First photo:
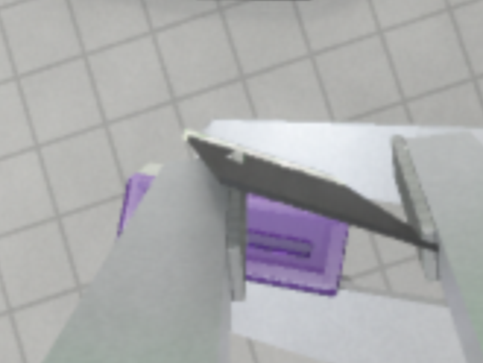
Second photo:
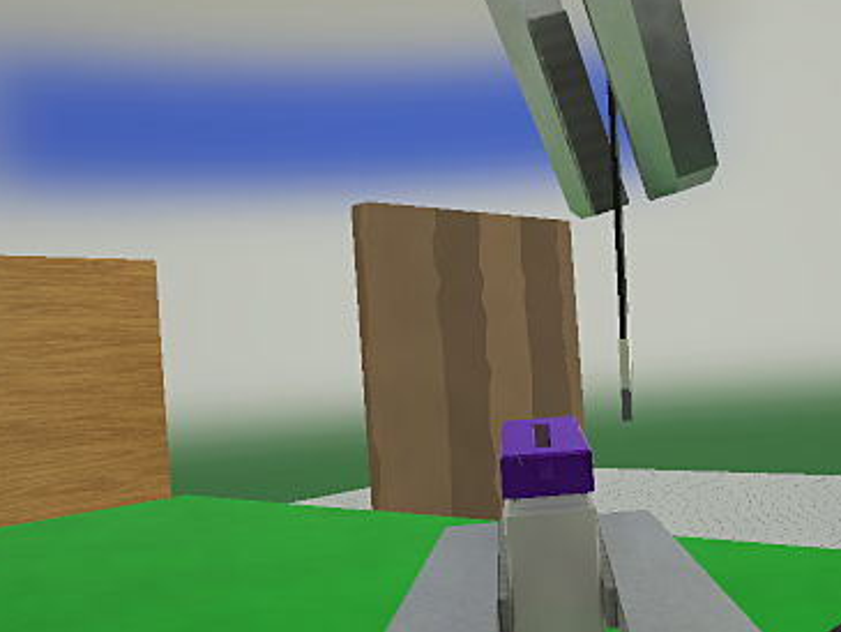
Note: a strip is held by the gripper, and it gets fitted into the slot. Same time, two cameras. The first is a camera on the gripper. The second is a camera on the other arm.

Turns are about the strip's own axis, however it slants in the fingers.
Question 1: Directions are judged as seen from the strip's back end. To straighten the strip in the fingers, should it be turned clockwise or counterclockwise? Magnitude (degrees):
counterclockwise, 24°

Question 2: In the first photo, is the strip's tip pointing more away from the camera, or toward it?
away

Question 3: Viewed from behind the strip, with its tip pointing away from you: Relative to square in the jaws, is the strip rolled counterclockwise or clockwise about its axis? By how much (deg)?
clockwise, 24°

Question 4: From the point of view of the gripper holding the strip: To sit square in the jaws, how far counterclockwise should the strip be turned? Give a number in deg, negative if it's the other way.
24

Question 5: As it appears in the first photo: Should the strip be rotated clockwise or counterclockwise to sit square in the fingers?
counterclockwise
